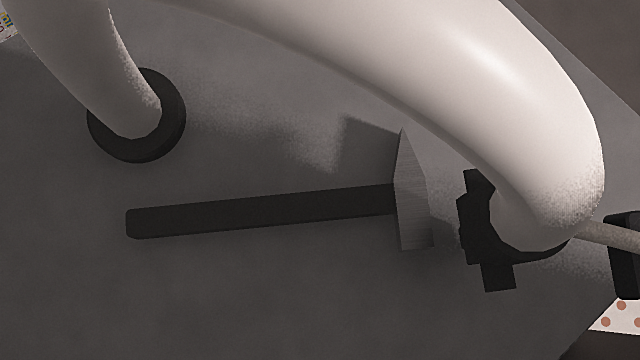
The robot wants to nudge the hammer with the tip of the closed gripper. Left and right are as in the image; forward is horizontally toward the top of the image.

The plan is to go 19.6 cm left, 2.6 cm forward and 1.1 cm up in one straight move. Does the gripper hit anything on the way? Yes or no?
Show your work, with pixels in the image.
Path of the gripper's tip: (466, 238) to (251, 208)
Height above the table: 0.8 cm to 2.0 cm
After 2.8 cm, a finger hits the hammer at (430, 218).
Answer: Yes
